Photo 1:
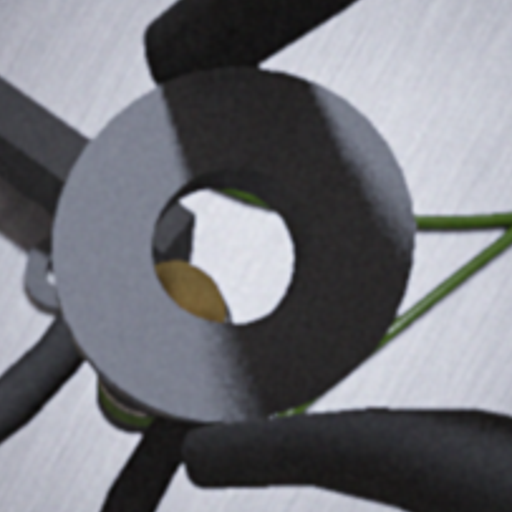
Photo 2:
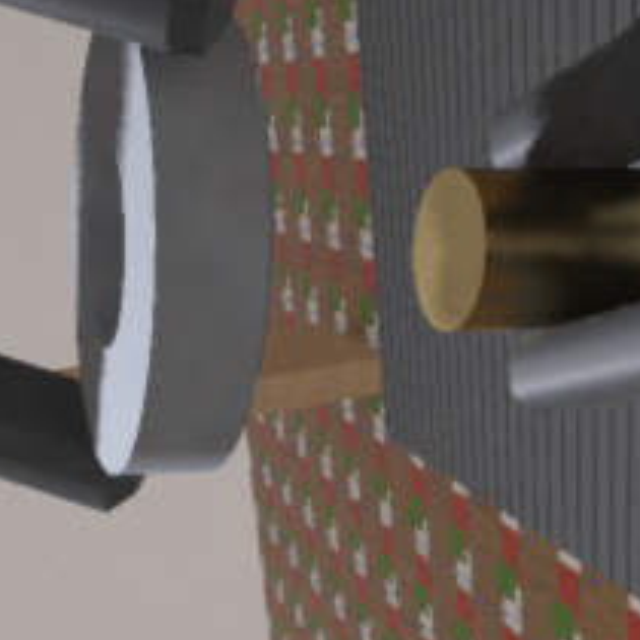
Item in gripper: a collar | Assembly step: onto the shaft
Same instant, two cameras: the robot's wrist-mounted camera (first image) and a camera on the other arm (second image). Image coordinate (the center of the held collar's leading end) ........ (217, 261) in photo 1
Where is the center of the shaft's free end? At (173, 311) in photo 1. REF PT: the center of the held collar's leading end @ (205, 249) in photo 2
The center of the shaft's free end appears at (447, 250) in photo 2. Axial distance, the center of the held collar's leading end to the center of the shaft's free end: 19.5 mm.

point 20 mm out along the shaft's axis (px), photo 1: (187, 281)
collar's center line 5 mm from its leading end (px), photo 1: (224, 252)
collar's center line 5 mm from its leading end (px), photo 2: (145, 248)
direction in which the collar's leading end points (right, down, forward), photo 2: [0.97, -0.04, 0.26]
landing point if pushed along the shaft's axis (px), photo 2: (426, 246)
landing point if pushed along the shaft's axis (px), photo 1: (200, 293)

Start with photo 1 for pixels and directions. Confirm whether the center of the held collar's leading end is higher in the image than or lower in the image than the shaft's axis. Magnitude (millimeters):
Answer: higher, 2.2 mm

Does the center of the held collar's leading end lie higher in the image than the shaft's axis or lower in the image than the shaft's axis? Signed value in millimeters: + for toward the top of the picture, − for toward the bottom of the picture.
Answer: 2.2

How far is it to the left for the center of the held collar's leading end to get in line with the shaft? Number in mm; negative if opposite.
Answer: 3.3

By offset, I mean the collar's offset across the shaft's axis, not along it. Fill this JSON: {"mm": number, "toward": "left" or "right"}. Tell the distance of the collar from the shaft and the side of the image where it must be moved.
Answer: {"mm": 3.3, "toward": "left"}

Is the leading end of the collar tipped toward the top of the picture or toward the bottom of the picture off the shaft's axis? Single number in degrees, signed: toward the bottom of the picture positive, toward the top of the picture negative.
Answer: -1

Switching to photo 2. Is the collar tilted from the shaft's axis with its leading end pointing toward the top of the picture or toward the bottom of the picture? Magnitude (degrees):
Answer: down, 2°

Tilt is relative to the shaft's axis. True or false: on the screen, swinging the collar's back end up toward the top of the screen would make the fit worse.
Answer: True
